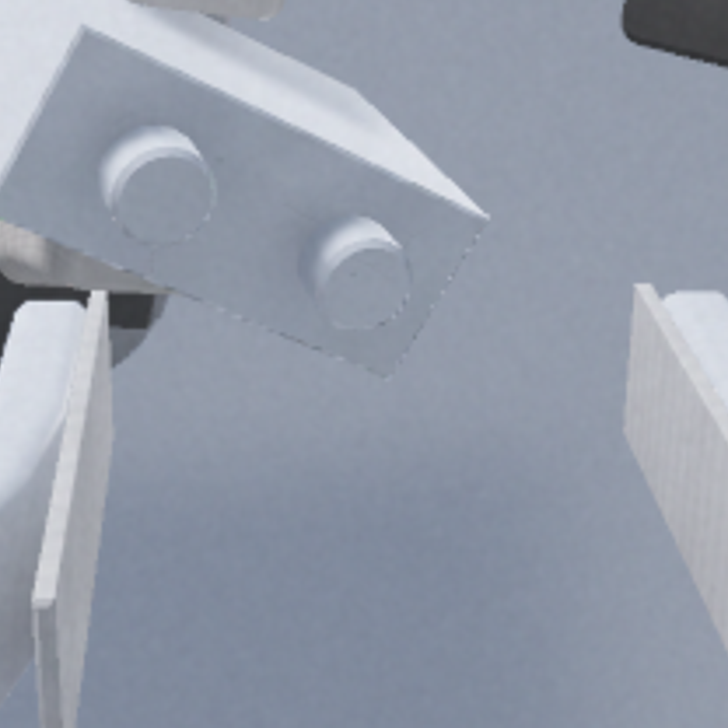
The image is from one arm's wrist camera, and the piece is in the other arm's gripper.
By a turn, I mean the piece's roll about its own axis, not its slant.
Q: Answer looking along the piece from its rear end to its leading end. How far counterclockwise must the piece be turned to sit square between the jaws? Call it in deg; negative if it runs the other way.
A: -19
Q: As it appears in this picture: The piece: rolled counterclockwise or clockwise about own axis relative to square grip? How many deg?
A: clockwise, 19°
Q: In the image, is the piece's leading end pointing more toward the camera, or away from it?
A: toward
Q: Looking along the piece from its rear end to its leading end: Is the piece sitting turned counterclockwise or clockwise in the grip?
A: counterclockwise
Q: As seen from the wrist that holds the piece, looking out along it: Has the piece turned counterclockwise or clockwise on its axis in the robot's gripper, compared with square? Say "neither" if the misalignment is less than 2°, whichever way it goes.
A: counterclockwise
